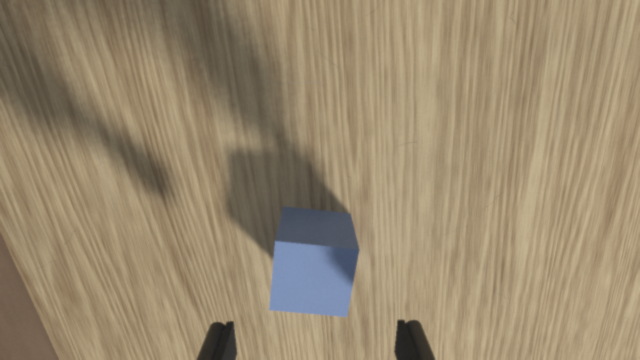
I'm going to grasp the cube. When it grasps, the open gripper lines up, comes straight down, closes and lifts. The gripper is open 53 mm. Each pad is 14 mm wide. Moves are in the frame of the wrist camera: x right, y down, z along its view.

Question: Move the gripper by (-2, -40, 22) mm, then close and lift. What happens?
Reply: It's held firmly, and lifts cleanly.

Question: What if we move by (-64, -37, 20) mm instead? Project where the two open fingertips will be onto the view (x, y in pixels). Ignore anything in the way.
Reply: (85, 217) and (220, 216)
